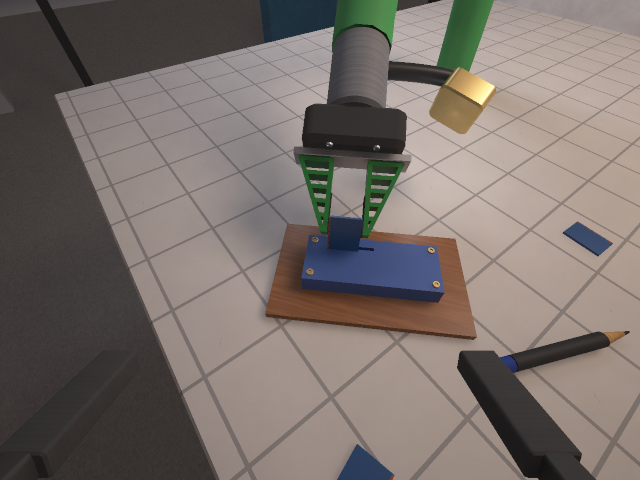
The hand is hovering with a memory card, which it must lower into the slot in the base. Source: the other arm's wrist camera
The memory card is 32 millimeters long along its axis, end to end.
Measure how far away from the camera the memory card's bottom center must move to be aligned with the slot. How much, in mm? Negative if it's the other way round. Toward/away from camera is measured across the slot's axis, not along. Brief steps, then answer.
Bottom at (342, 249), slot at (358, 248)
Gap along the axis ≈ 1.7 mm
Pushed straight in, it lands at (342, 250)
Its miss has a component of 4.9 px nearer to the camera
Scale that way ≈ 1.0 px/mm
Offset = 4.9 / 1.0 = 4.9 mm
Final answer: 4.9
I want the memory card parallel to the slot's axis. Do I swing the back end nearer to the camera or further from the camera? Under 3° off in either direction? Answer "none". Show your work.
Bottom at (342, 249)
30 mm back along its center line: (345, 219)
If it were straight, that would be at (345, 223)
The difference has a component of 4.0 px further from the camera
At about 1.04 px/mm, that's 4.0 / 1.04 = 3.8 mm
Its back end leans asin(3.8 / 30) = 7° that way, so its bottom points nearer to the camera
Final answer: Nearer
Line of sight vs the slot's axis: 38°
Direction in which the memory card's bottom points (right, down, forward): [-0.03, 0.73, 0.69]
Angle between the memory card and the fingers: 56°
